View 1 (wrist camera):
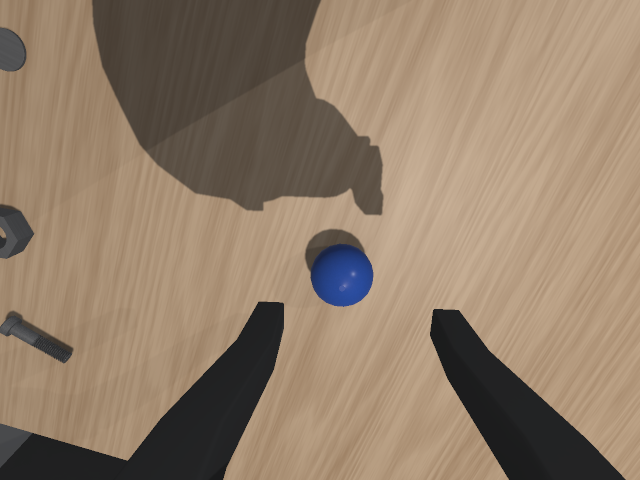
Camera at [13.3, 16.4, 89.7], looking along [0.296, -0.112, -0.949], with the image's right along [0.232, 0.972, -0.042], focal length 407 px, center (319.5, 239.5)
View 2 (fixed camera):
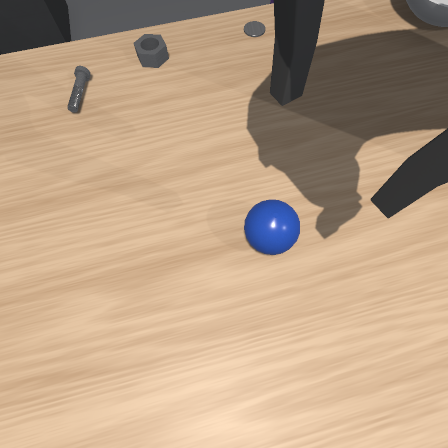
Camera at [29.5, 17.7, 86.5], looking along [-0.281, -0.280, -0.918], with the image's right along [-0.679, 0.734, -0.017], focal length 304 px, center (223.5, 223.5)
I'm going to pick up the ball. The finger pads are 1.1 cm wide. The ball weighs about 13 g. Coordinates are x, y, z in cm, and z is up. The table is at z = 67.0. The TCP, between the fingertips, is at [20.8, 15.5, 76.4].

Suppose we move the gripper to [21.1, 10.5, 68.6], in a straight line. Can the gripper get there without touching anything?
No

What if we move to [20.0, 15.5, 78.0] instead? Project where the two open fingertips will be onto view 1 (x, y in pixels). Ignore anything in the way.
[271, 319] and [438, 326]

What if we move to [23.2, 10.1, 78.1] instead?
[152, 426] and [301, 434]

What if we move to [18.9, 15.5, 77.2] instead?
[266, 278] and [427, 285]

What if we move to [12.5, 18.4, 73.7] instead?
[312, 66] and [462, 70]
